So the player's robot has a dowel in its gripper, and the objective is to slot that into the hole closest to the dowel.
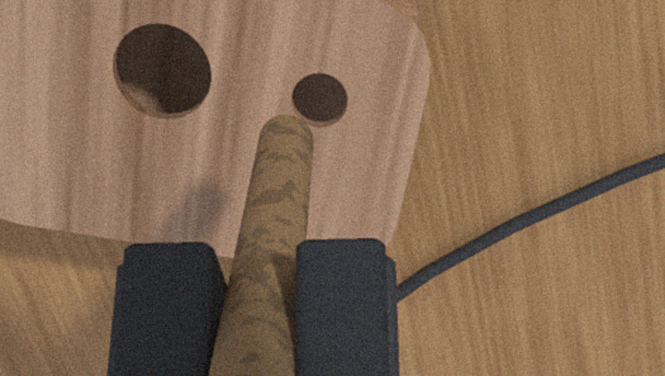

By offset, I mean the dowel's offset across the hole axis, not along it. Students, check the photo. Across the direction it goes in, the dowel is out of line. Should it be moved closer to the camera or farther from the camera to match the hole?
Farther
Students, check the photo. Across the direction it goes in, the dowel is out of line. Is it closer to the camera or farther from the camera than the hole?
Closer
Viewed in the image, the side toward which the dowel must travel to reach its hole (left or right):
Right
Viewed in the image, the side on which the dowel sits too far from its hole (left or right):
Left
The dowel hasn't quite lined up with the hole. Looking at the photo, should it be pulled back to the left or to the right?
It should be pulled back to the right.
